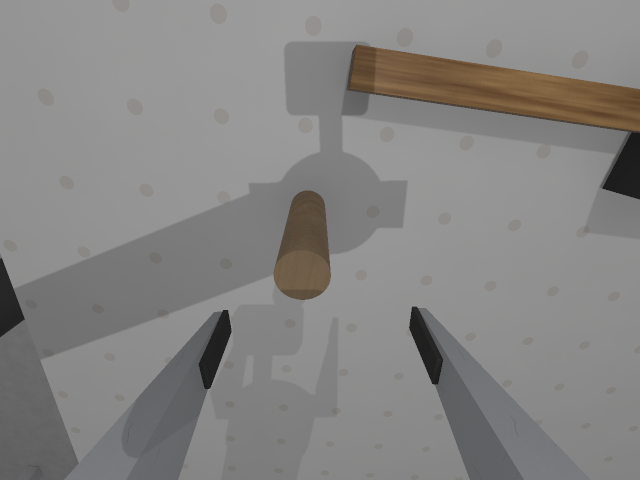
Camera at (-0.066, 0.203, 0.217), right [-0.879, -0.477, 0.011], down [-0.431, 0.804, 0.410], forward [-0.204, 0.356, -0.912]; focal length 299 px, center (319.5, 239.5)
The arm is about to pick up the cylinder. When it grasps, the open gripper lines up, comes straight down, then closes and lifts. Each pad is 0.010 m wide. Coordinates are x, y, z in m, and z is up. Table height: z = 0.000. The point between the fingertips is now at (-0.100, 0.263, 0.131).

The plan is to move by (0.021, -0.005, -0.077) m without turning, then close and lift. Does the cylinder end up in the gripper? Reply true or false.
false

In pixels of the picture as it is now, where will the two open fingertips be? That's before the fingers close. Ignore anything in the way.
(234, 212) and (346, 210)

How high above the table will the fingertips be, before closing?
0.055 m

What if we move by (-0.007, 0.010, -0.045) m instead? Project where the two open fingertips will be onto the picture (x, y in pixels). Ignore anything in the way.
(258, 282) and (383, 279)

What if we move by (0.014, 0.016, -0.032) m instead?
(206, 288) and (344, 285)

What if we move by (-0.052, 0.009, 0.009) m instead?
(345, 405) and (516, 401)

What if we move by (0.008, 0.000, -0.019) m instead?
(223, 281) and (380, 278)

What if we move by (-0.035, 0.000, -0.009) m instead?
(316, 338) and (474, 335)

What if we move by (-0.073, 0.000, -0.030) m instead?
(384, 335) and (512, 333)

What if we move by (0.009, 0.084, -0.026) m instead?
(167, 393) and (289, 391)
